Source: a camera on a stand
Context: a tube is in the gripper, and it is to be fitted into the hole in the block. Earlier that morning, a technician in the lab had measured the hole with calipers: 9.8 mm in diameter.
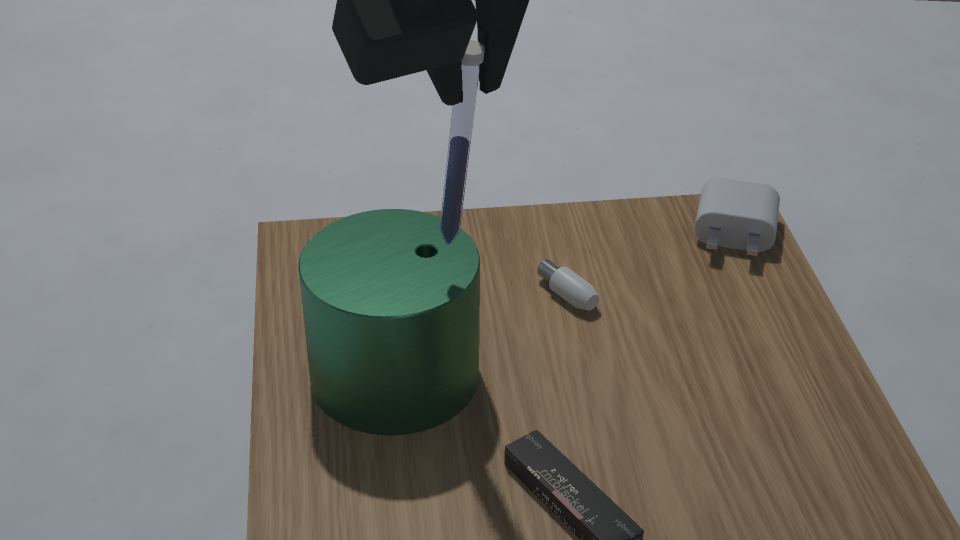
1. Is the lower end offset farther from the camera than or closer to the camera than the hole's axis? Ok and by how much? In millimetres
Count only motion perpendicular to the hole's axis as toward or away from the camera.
17.8 mm closer
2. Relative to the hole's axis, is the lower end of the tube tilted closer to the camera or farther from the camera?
Farther
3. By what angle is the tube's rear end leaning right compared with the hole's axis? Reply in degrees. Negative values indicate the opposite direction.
5
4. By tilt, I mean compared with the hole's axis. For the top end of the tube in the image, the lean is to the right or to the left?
right
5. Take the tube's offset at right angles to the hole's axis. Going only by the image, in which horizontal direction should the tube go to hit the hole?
Leftward
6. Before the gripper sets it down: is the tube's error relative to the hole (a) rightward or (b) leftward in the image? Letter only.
a
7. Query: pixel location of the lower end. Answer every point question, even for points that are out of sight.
[448, 243]
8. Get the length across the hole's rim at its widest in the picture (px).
21
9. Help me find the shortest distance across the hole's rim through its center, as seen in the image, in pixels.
12
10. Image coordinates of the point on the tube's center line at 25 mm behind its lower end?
[453, 199]
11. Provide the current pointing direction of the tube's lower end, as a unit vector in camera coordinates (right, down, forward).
[-0.10, 0.74, 0.66]
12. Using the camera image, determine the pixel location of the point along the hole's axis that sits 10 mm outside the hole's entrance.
[426, 233]
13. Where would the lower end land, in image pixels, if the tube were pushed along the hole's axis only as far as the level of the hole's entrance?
[448, 273]
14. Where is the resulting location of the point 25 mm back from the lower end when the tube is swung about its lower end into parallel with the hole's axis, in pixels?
[447, 197]
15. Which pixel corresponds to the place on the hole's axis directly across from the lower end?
[425, 220]
